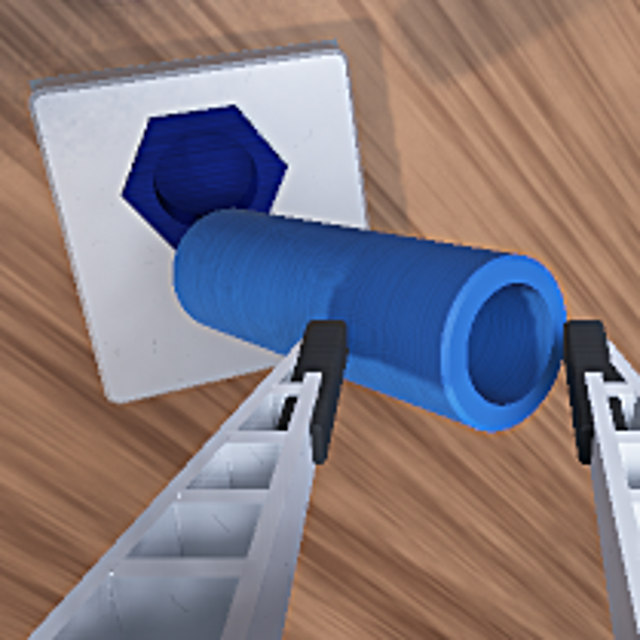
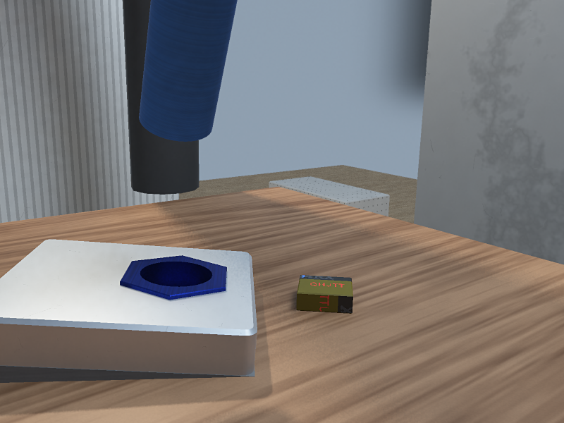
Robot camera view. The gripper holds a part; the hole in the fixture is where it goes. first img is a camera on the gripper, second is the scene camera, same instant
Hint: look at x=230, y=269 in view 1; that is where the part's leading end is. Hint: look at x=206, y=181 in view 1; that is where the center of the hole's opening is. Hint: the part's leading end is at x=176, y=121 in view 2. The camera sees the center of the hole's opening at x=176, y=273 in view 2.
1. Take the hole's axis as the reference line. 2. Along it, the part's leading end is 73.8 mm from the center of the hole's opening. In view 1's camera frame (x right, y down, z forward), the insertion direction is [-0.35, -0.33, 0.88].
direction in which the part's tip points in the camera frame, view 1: [-0.68, -0.10, 0.72]
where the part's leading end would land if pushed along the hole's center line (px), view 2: x=169, y=272
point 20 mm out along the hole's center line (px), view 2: x=178, y=234
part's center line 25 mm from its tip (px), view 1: x=278, y=281
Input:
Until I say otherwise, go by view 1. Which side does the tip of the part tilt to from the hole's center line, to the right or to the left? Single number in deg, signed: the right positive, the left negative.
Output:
-24
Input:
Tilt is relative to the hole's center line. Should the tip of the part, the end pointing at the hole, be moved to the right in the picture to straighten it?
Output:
Yes
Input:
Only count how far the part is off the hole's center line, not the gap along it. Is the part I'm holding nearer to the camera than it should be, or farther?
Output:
It's farther than it should be.
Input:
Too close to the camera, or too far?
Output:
Too far.
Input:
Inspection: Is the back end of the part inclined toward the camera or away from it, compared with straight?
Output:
The back end is inclined 6° toward the camera.
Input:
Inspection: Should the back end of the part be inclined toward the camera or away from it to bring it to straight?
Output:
The back end should be inclined 6° away from the camera.
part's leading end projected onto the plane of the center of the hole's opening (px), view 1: x=208, y=191
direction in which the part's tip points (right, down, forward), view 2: [-0.24, 0.77, 0.59]
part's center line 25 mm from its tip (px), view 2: x=183, y=71
